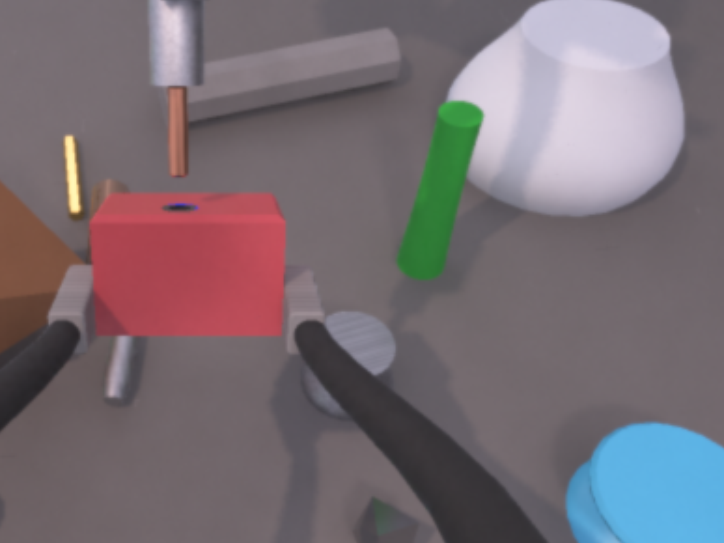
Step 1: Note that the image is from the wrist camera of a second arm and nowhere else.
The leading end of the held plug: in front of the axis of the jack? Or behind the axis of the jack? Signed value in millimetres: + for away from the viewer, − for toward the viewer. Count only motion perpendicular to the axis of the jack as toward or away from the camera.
0.0
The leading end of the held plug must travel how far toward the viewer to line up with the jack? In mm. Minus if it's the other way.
0.0
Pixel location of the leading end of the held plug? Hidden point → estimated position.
[178, 176]
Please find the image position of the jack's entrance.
[179, 207]
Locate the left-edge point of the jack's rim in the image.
[168, 208]
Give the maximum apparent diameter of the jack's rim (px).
22 px
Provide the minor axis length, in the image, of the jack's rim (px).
5 px
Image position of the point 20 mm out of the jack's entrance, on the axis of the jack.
[178, 108]
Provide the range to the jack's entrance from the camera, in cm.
14.5 cm
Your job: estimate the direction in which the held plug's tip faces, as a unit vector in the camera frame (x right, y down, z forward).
[0.00, 0.94, 0.34]
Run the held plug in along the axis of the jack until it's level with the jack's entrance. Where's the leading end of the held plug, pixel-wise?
[179, 207]
